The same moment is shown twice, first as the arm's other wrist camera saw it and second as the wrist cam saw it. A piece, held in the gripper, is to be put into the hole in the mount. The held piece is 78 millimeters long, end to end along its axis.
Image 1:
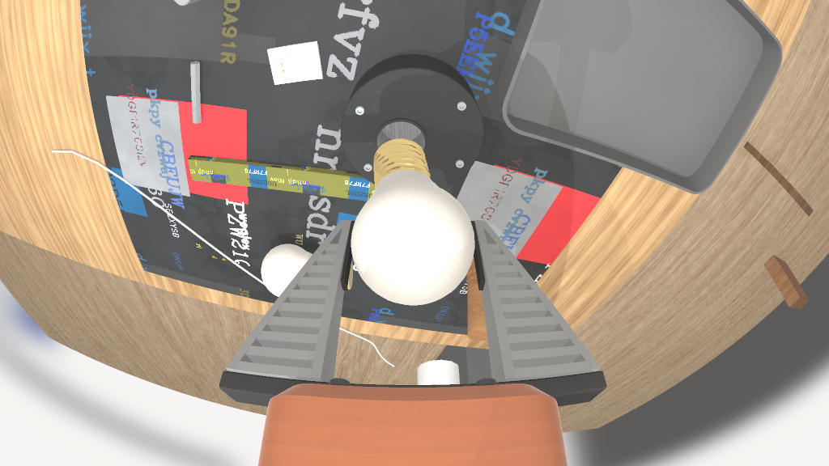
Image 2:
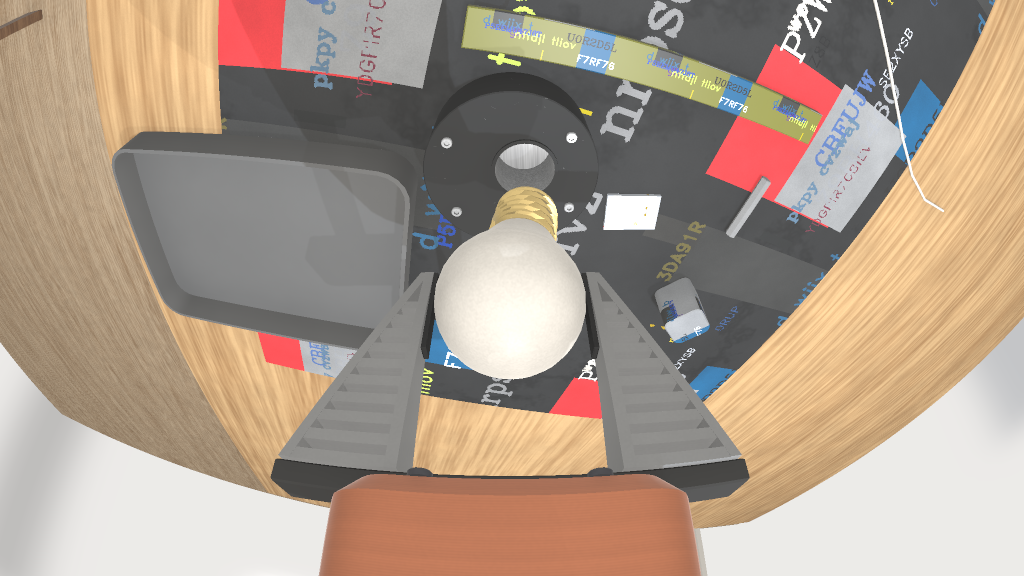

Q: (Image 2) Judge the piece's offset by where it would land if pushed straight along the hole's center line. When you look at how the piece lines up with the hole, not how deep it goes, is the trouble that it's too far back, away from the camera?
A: Yes
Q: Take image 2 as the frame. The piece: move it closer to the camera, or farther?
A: Closer
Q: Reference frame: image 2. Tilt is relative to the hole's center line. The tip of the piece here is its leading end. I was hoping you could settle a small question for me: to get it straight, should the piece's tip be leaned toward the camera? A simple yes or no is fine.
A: Yes
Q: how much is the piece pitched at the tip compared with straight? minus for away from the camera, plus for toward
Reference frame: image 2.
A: -4°
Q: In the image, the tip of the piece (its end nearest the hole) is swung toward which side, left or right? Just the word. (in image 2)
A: right
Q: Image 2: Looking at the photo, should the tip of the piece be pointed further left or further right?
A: It should be pointed further left.
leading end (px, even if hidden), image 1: [398, 159]
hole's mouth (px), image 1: [401, 143]
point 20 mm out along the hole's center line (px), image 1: [399, 161]
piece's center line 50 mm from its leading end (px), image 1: [411, 233]
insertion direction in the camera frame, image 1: [0.00, -0.70, 0.72]
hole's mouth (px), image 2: [524, 170]
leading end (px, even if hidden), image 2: [526, 212]
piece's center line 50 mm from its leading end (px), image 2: [512, 292]
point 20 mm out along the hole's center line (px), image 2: [526, 193]
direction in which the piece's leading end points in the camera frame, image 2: [0.12, -0.65, 0.75]
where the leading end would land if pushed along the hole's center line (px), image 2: [525, 180]
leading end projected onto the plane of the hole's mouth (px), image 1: [400, 134]
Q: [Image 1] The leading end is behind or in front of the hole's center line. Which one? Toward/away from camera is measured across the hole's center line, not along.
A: in front
